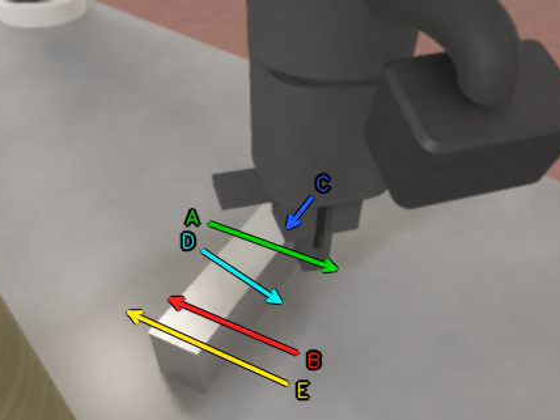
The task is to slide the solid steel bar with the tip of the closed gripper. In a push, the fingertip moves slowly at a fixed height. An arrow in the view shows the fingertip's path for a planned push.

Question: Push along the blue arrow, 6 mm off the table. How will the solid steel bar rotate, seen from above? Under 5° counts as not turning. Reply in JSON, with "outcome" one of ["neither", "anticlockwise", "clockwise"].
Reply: {"outcome": "neither"}
